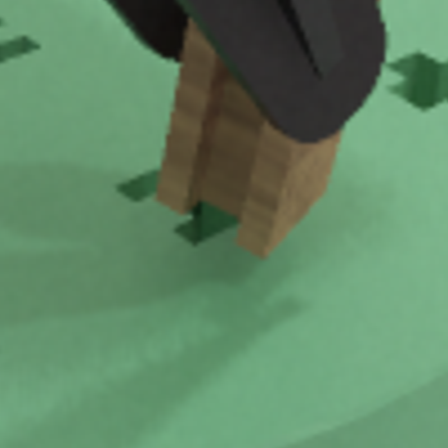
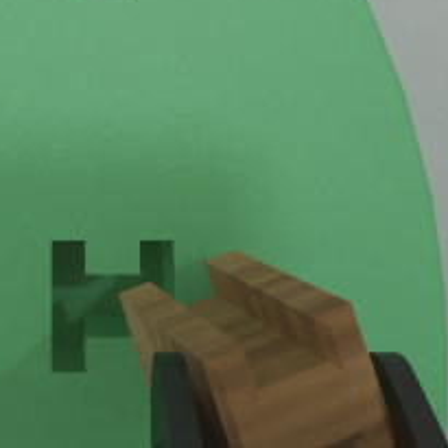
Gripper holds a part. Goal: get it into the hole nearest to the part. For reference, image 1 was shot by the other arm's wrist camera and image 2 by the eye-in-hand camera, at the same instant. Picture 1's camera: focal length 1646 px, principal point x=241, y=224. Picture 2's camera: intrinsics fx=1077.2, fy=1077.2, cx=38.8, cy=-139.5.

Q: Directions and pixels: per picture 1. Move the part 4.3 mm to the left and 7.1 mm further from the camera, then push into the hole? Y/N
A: No. Tilt the part's rear end 6° to the left and 7° further from the camera, pivoting on its tip. Turn it 18° clockwise, as seen from its rear end. Then make that move, and slide it straight in.
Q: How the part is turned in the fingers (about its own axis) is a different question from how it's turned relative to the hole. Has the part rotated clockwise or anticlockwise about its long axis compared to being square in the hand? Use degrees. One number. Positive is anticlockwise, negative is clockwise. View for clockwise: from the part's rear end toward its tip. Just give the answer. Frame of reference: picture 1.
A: 18
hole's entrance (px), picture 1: x=199, y=194
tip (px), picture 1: x=240, y=202
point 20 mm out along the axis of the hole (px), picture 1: x=210, y=32
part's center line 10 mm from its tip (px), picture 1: x=257, y=128
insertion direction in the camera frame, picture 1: [-0.07, 0.81, 0.58]
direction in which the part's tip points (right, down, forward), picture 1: [-0.17, 0.72, 0.67]
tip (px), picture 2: x=194, y=333
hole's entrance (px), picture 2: x=113, y=305
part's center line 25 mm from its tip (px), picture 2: x=288, y=403
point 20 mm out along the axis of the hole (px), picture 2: x=128, y=349
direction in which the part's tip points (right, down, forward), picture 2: [-0.16, 0.20, 0.97]
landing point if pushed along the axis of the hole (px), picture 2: x=189, y=324
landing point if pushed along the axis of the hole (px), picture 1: x=237, y=235
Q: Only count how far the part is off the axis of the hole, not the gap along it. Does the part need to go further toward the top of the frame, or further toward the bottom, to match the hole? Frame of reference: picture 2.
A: Further toward the top
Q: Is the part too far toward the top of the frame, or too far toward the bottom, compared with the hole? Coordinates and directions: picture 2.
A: Too far toward the bottom
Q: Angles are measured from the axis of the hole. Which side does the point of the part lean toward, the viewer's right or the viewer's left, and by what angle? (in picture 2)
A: The viewer's left, 9°
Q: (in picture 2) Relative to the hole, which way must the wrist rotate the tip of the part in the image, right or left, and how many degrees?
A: Right, 9 degrees
